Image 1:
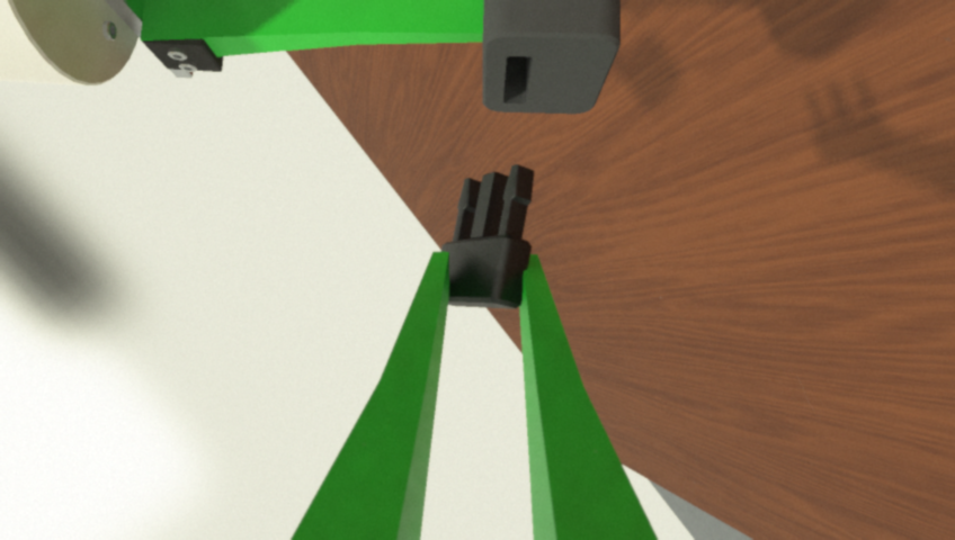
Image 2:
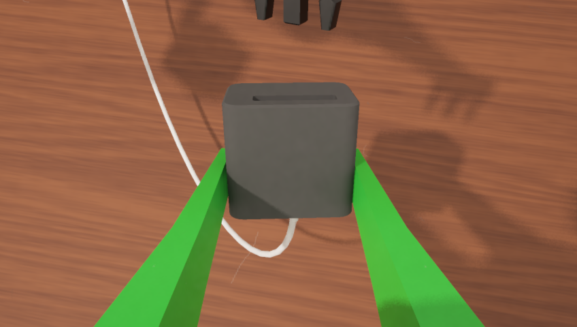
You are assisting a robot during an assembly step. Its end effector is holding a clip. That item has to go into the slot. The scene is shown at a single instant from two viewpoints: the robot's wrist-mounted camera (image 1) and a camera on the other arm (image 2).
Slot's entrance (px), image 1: x=516, y=81
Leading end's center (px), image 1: x=497, y=175
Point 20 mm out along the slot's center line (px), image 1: x=515, y=159
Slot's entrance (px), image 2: x=294, y=97
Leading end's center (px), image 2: x=295, y=22
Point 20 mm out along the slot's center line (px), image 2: x=295, y=34
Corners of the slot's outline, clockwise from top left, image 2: x=252, y=95, x=335, y=94, x=337, y=99, x=252, y=100
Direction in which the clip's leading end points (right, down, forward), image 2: [-0.01, 0.83, 0.55]
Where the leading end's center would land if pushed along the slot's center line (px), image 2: x=295, y=101
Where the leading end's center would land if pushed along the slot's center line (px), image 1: x=500, y=81
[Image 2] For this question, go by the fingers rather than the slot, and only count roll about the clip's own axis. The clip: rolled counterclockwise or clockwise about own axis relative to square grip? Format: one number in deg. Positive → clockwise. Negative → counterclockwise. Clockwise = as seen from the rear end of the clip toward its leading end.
32
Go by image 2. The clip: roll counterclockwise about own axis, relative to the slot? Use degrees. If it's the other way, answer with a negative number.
-32
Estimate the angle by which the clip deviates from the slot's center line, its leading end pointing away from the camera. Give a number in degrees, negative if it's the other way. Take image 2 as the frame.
9
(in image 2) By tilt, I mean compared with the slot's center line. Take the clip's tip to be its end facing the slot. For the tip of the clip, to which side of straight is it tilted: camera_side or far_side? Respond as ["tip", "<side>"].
["tip", "far_side"]
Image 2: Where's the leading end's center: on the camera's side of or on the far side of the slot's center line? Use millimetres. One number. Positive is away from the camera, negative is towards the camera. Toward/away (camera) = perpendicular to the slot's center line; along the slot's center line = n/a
-4.1
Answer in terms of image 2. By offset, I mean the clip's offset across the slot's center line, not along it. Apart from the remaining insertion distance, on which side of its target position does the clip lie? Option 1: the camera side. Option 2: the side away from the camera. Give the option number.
1
